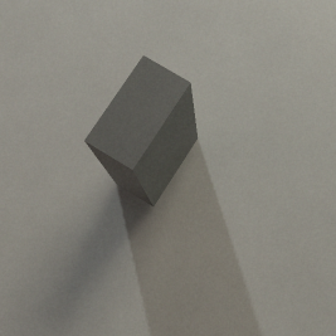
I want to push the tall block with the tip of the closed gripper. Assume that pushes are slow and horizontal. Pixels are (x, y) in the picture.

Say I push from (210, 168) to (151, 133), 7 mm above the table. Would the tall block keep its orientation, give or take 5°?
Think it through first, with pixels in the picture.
In the picture, it goes mostly left.
The center of mass is at (149, 139). Projected to the push's height, it's at (156, 158).
The push's line passes above the center of mass.
Pushing left, above the center of mass, turns it counterclockwise.
Answer: No.
